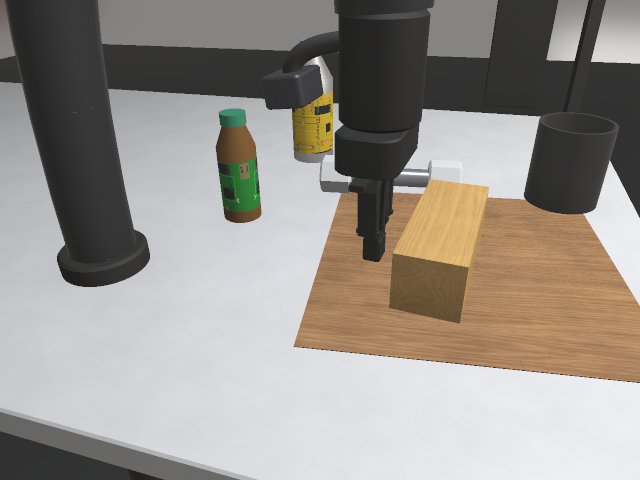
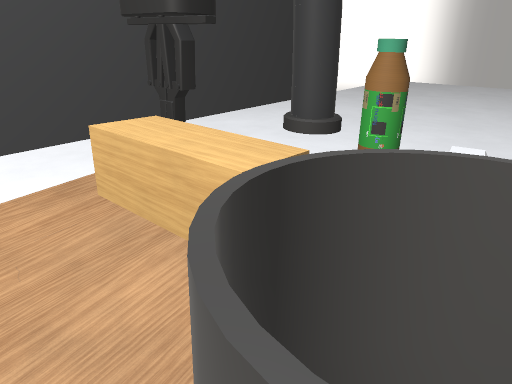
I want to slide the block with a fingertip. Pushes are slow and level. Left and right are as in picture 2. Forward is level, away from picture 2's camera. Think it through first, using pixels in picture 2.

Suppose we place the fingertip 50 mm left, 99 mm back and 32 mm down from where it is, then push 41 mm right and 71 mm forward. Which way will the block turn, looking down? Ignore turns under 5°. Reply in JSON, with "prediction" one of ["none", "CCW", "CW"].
Center of mass: (189, 175)
Path: (82, 189) to (159, 162)
Looking along the push, its line passes 65 mm left of the center of mass.
Pushing on the left turns it clockwise.
Answer: {"prediction": "CW"}
